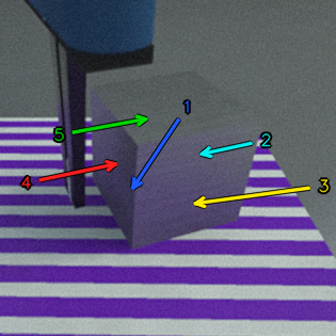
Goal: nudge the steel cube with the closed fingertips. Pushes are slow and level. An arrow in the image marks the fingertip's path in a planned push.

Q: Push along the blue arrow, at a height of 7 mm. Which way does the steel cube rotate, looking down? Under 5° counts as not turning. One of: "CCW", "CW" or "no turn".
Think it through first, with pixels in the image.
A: The push goes from [178, 119] to [133, 187].
In the image, it goes mostly down.
The center of mass is at [164, 153]. Projected to the push's height, it's at [161, 187].
The push's line passes left of the center of mass.
Pushing down, left of the center of mass, turns it counterclockwise.
Answer: CCW
